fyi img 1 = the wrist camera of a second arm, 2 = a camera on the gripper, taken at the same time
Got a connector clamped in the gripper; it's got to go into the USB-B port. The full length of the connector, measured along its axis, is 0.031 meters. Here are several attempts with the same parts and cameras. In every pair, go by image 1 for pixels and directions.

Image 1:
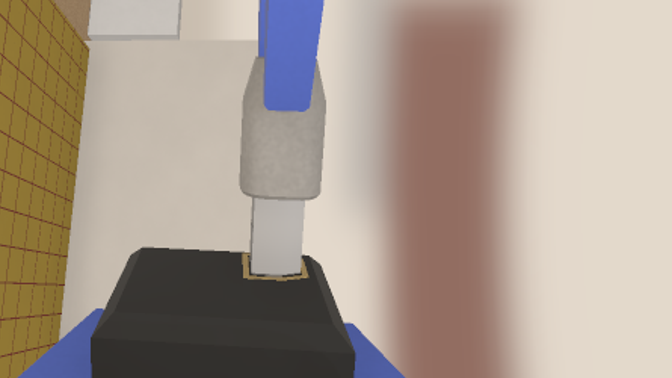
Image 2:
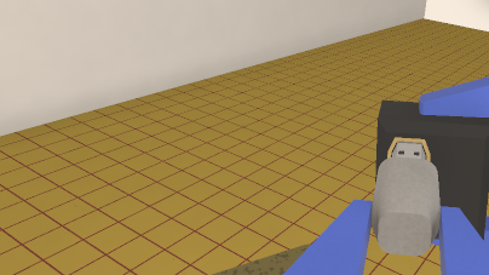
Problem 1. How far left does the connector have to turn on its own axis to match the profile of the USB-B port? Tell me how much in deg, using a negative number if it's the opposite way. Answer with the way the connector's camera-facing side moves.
0
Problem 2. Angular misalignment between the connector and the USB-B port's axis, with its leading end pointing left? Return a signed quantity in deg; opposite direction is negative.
0
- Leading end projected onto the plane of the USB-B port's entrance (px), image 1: (274, 266)
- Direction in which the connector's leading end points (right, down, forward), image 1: [-0.03, 0.98, 0.18]

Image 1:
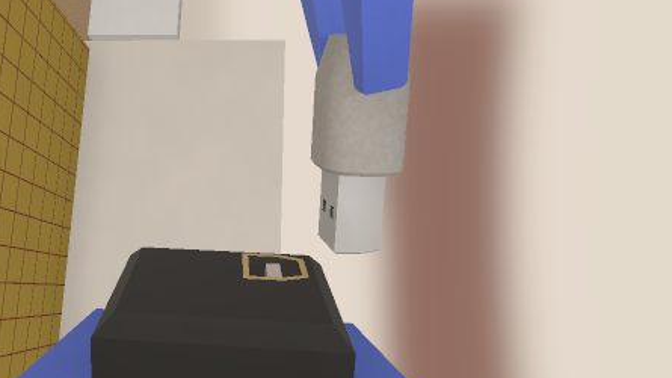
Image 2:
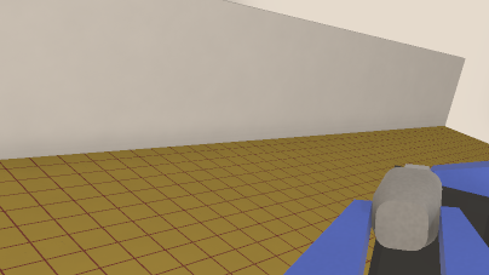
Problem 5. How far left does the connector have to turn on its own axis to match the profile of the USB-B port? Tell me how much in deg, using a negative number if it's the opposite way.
8
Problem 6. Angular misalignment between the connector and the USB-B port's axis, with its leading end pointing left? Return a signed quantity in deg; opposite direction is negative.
0
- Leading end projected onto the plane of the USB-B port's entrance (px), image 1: (347, 268)
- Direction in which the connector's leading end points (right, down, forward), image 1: [-0.02, 0.99, 0.17]

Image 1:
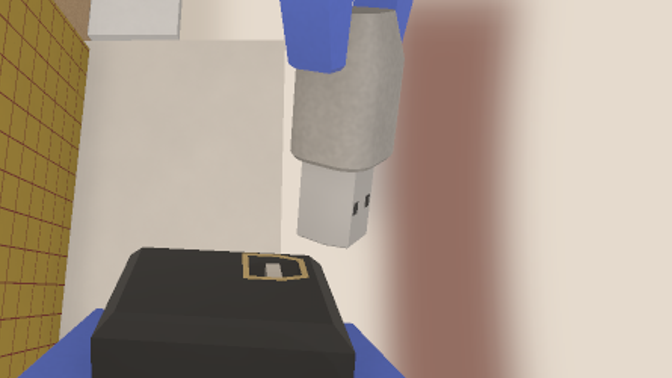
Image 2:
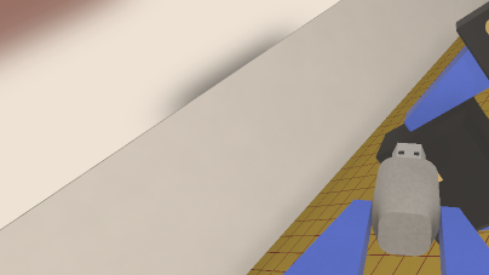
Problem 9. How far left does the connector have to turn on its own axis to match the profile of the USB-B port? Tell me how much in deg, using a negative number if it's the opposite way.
-37
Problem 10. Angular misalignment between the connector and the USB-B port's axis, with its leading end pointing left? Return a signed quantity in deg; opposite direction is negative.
1
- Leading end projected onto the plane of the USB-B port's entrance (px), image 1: (330, 280)
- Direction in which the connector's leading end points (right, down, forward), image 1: [-0.01, 0.95, 0.32]

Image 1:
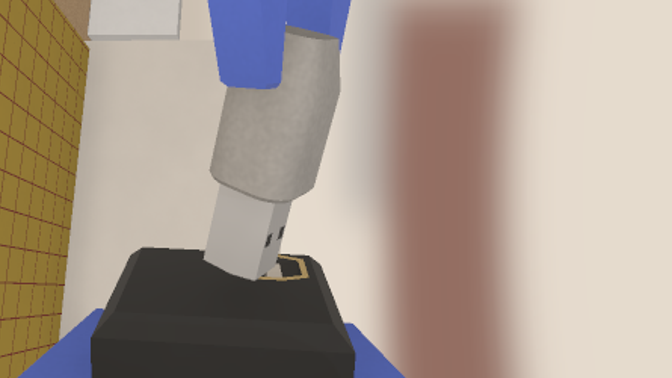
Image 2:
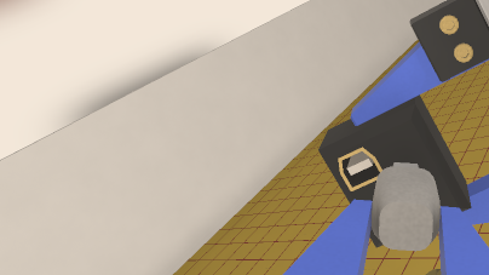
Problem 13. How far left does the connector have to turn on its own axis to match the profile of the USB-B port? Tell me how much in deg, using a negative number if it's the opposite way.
-30
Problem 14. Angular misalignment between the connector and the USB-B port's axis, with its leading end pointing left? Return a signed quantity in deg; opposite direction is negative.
10
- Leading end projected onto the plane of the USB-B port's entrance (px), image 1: (240, 293)
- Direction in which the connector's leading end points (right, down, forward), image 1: [-0.19, 0.93, 0.31]

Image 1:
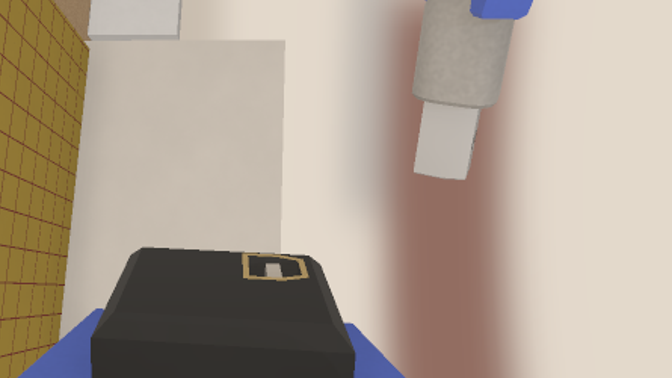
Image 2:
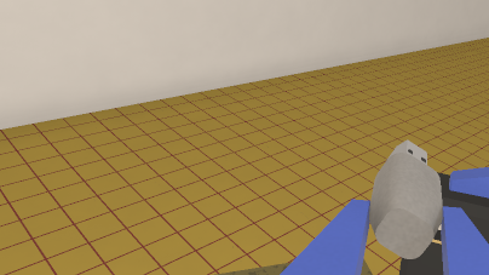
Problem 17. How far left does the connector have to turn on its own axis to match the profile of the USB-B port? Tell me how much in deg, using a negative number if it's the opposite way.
-26
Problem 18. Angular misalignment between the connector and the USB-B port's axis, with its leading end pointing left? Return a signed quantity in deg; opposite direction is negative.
2
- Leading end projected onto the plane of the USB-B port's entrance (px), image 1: (433, 257)
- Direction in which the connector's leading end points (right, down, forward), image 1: [-0.01, 0.94, 0.34]
